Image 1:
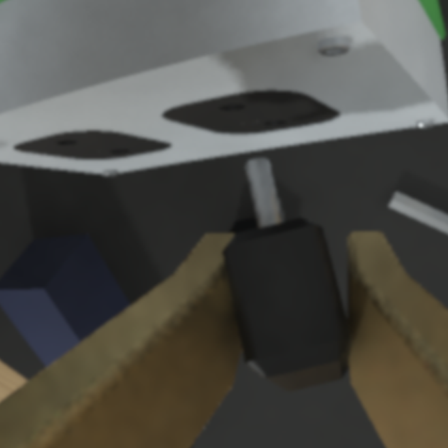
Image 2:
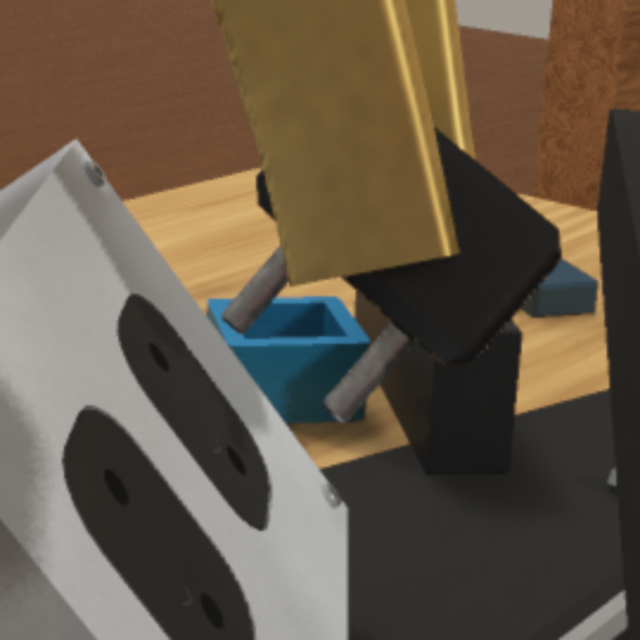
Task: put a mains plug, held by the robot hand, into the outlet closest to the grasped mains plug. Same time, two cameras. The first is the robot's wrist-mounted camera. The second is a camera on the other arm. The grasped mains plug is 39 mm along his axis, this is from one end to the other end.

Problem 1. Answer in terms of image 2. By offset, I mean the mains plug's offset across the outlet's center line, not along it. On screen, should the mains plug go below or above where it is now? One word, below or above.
above
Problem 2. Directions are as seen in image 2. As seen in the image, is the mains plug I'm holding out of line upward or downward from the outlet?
downward
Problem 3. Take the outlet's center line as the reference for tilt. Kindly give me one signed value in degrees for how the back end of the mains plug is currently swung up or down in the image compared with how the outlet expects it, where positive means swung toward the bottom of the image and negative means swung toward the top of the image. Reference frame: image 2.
-17°
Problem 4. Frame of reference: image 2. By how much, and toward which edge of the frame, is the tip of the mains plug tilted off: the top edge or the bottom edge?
17° toward the bottom edge
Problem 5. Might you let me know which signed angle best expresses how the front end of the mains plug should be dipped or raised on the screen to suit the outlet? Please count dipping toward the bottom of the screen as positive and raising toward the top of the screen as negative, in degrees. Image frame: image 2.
-17°
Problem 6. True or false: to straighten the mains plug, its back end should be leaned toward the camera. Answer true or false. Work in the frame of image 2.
true
